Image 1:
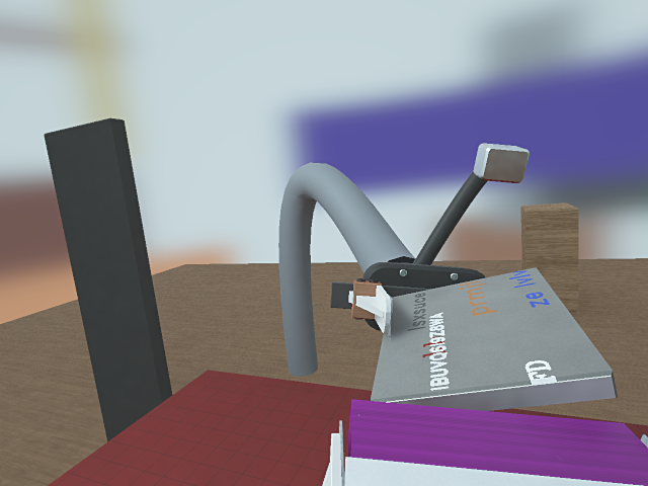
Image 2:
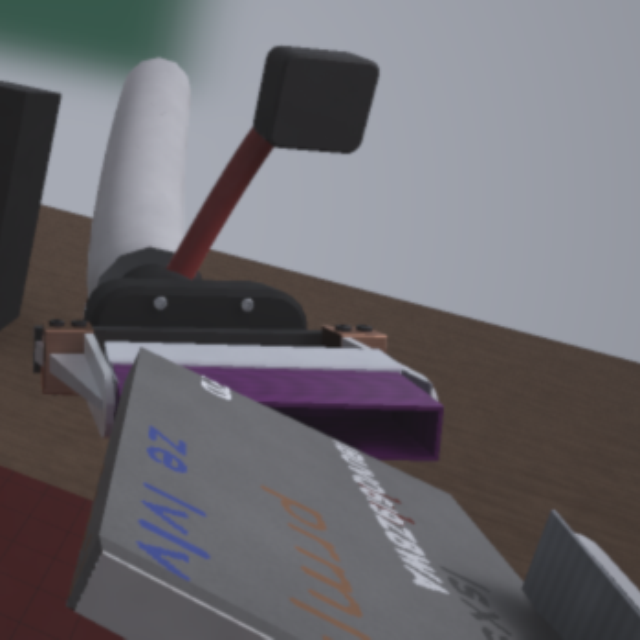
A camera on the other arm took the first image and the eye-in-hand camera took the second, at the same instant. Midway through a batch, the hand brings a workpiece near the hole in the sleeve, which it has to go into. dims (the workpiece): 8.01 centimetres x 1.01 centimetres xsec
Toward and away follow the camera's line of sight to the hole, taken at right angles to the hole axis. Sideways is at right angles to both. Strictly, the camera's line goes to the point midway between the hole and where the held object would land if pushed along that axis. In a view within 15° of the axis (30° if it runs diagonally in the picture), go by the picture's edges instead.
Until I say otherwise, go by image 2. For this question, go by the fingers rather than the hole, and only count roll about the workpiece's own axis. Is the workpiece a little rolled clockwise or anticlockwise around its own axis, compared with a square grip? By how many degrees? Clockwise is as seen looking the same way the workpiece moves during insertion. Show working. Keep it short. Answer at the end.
Across its leading end, its midline runs from (274, 448) to (288, 419)
Square in the fingers, that would run from (280, 450) to (282, 418)
So it's rolled about 22° clockwise
Final answer: 22 degrees clockwise

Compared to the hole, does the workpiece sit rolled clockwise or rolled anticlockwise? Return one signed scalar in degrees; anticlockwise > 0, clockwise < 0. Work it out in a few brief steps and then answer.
Across its leading end, its midline runs from (274, 448) to (288, 419)
Matched to the hole, that would run from (280, 450) to (282, 418)
So it's rolled about 22° clockwise
Final answer: -22

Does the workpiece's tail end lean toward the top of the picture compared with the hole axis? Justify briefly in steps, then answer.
Leading end at (281, 434)
50 mm back along its center line: (322, 540)
If it were straight, that would be at (371, 562)
The difference has a component of 20.1 px toward the top of the picture
At about 5.33 px/mm, that's 20.1 / 5.33 = 3.8 mm
Its tail end leans asin(3.8 / 50) = 4° that way, so its leading end points toward the bottom of the picture
Final answer: yes

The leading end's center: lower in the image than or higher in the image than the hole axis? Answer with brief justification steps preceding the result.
Leading end at (281, 434), hole at (281, 430)
Gap along the axis ≈ 10.6 mm
Pushed straight in, it lands at (268, 416)
Its miss has a component of 14.0 px toward the top of the picture
Scale that way ≈ 3.65 px/mm
Offset = 14.0 / 3.65 = 3.8 mm
Final answer: higher

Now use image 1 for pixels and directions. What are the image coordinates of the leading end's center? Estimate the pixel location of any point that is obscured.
(483, 401)

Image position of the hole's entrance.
(481, 431)

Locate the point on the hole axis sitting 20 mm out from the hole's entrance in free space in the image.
(463, 392)

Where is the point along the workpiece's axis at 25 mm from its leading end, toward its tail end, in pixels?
(475, 359)

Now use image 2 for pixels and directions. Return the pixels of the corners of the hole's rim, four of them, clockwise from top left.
(125, 402), (439, 410), (434, 456), (123, 449)

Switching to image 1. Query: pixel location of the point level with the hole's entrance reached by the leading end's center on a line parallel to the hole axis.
(494, 422)

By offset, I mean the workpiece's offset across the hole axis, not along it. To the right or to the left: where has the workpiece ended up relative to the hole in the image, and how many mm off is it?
To the right, 5.0 mm

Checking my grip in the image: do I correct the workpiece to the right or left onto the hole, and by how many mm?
Left, 5.0 mm
